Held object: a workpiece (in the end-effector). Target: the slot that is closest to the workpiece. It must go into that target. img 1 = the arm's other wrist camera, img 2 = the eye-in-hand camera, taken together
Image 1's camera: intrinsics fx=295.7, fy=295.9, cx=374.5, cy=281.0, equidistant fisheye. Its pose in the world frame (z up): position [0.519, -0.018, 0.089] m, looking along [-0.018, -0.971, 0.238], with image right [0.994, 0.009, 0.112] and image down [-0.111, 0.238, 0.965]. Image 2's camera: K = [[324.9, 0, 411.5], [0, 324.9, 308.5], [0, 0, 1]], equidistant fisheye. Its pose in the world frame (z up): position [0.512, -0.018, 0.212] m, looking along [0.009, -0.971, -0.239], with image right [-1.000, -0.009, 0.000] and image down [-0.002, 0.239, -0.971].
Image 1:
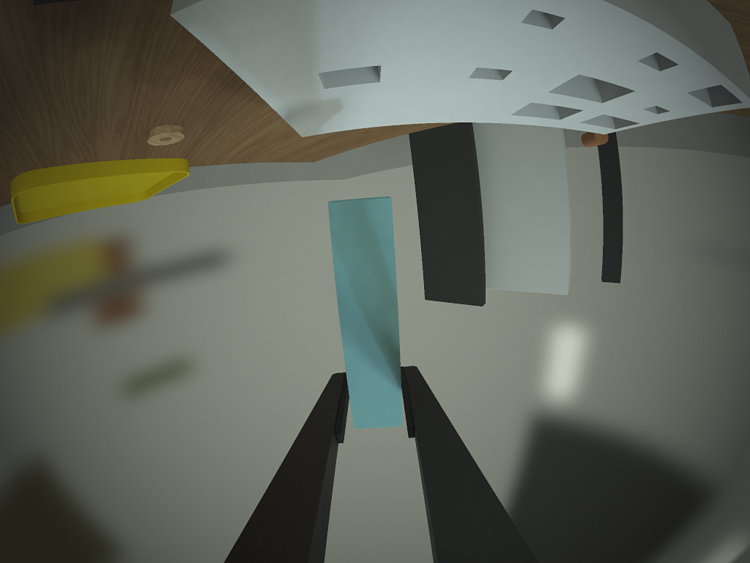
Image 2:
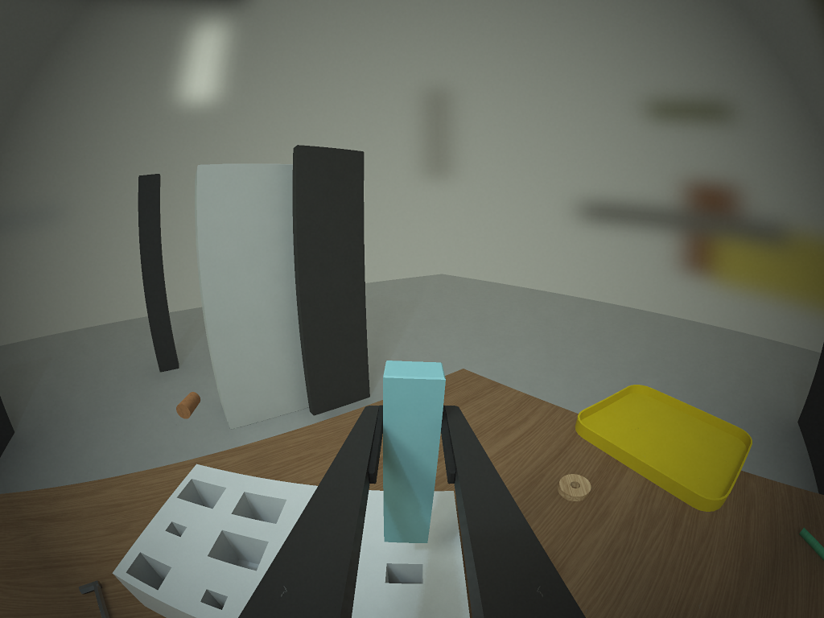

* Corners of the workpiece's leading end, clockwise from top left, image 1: (329, 201), (389, 196), (387, 197), (334, 202)
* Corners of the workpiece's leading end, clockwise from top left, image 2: (386, 522), (425, 523), (426, 542), (385, 541)
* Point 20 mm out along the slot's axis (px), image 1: (356, 130)
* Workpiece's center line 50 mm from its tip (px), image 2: (410, 452)
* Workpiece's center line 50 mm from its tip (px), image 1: (371, 344)
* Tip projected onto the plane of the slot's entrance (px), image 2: (406, 575)
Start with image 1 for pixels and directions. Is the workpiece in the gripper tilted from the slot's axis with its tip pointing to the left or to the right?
Right
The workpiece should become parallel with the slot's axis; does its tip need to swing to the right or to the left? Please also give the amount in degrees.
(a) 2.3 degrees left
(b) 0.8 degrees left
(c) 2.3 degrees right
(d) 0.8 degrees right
a
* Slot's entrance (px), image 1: (350, 77)
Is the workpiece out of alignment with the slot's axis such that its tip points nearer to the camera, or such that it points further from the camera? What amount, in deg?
Nearer, 0.2 degrees
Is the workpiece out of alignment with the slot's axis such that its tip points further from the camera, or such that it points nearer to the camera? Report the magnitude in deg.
Nearer, 0.2 degrees
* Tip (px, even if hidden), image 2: (406, 532)
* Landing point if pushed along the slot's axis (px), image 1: (346, 76)
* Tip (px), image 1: (360, 199)
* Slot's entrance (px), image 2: (404, 573)
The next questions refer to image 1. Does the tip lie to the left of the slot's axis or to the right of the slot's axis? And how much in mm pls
Left, 1.4 mm
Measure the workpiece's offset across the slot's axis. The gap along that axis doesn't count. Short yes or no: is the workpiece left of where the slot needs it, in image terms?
Yes
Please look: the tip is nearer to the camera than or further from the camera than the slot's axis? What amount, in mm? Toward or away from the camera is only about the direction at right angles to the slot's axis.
Nearer, 1.5 mm
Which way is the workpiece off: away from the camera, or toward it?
toward
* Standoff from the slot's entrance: 43.2 mm
